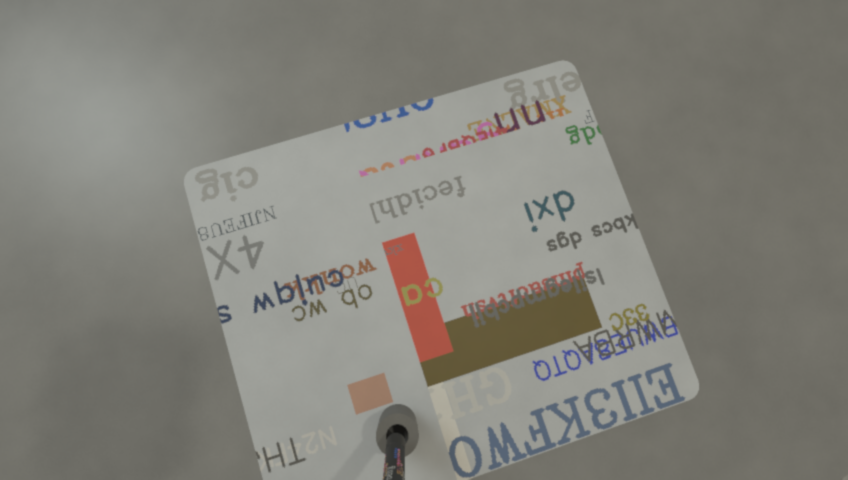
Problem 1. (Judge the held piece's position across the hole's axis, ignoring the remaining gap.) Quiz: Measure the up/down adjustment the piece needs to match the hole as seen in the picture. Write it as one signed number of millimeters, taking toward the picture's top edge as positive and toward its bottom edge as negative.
+0.9 mm
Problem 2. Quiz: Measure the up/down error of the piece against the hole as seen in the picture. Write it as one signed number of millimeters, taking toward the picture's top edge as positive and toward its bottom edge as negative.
-0.9 mm
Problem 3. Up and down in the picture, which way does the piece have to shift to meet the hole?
Up
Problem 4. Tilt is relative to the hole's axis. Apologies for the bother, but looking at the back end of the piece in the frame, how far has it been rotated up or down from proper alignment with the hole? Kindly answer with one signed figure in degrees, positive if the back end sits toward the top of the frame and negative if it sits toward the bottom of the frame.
-10°
